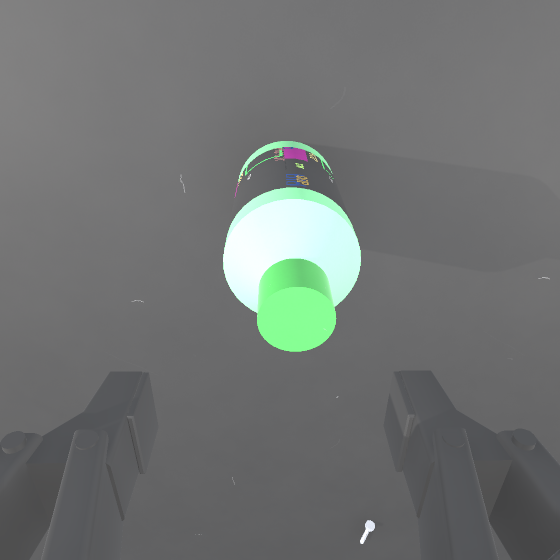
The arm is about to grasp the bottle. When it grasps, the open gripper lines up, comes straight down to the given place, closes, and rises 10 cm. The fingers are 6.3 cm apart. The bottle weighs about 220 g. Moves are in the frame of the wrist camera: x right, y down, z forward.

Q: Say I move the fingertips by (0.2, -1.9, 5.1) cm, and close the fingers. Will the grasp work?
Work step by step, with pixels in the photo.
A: Open fingertips: (197, 315) and (361, 315)
Their height above the table: 12.7 cm
Way in: clear.
The fingers overlap it by 1.2 cm from their tips.
Width at the pads: 2.7 cm
Once gripped, the pads press on it head-on.
Weight: about 220 g
Center of mass: (289, 227), 0.6 cm horizontally from the middle of where it's gripped
The pads can hold that.
Answer: Yes

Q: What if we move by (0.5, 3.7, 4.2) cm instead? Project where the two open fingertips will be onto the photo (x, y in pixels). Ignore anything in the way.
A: (200, 471) and (374, 470)

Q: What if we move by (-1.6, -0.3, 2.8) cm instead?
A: (128, 370) and (319, 369)

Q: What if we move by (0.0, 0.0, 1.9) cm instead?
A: (170, 383) and (371, 382)

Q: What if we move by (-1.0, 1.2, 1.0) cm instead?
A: (128, 431) and (344, 430)

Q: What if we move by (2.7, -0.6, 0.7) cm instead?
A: (254, 372) and (475, 371)

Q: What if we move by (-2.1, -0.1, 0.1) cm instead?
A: (76, 395) and (310, 394)

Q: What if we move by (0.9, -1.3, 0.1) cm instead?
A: (187, 351) and (418, 351)

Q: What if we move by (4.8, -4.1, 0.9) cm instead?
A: (329, 250) and (546, 251)
